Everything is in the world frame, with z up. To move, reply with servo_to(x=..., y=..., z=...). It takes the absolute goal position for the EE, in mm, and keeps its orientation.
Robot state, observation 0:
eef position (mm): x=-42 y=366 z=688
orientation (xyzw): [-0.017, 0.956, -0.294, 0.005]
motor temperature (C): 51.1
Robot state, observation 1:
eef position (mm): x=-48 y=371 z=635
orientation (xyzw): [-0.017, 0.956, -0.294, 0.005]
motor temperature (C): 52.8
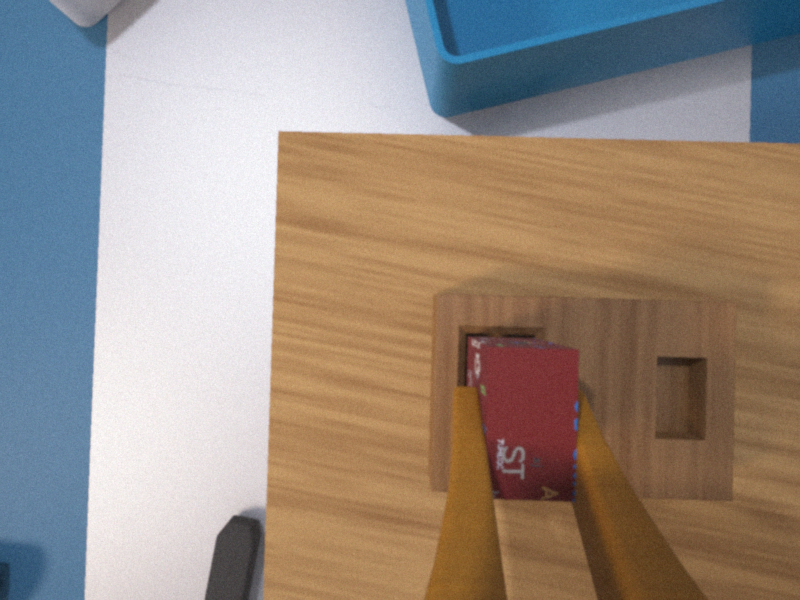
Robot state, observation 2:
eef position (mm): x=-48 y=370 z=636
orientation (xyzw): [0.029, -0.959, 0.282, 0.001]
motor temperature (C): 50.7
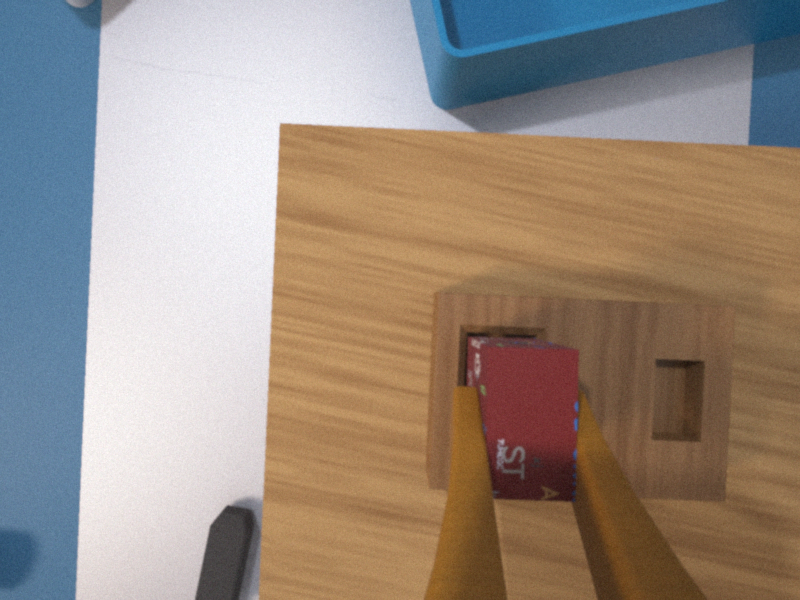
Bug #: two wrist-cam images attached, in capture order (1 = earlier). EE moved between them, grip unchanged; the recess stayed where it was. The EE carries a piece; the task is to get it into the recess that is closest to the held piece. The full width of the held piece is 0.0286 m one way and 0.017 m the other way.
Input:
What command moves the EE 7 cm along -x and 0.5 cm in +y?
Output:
servo_to(x=-118, y=375, z=636)

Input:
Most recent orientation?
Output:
[0.029, -0.959, 0.282, 0.001]
